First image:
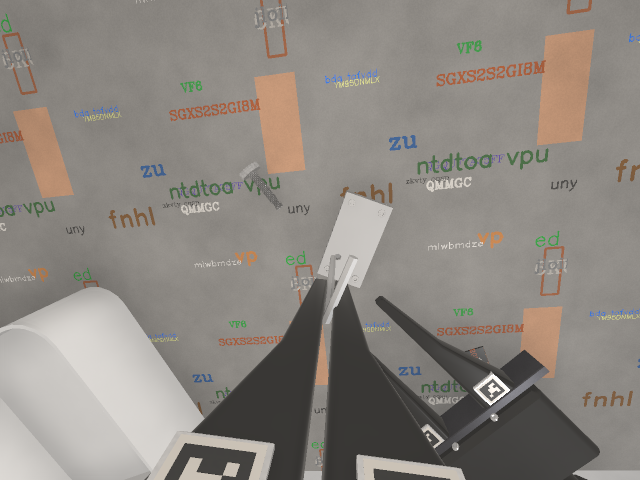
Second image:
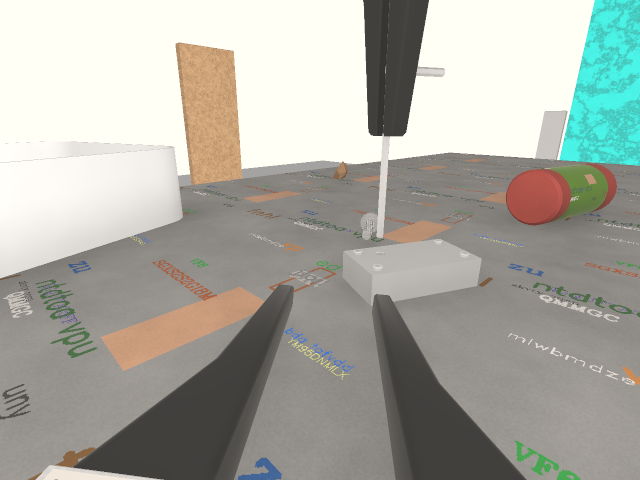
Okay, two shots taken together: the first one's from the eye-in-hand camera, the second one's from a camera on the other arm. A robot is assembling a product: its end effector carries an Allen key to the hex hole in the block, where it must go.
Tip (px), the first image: (333, 257)
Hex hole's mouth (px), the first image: (337, 257)
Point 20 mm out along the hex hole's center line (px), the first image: (337, 267)
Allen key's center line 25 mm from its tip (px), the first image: (331, 271)
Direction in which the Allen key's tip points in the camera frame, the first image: [0.07, -0.25, 0.97]
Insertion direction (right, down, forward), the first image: [0.07, -0.25, 0.97]
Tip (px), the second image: (379, 237)
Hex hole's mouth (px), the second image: (380, 253)
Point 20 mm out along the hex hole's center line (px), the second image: (382, 213)
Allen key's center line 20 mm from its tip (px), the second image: (382, 197)
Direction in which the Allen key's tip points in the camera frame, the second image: [0.00, 0.95, 0.32]
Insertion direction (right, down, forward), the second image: [0.00, 0.95, 0.32]
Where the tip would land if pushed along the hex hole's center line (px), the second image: (378, 250)
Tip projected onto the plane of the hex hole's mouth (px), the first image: (333, 253)
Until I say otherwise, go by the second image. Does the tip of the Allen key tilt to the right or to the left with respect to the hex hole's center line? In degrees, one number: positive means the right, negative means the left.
0
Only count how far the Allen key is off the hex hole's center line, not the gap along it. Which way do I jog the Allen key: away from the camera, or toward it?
toward
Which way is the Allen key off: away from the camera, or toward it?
away
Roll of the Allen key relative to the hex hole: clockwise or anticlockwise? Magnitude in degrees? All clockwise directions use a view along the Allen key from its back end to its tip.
Can't tell exactly from this view: probably between 33° clockwise and 10° anticlockwise. A closer look or another angle would help.
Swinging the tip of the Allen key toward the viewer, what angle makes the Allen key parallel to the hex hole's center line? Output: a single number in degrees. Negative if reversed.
0
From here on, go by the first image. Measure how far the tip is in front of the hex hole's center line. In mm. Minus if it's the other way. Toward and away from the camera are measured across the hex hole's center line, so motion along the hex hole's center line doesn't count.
2
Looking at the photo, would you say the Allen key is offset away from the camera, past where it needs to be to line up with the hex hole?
No
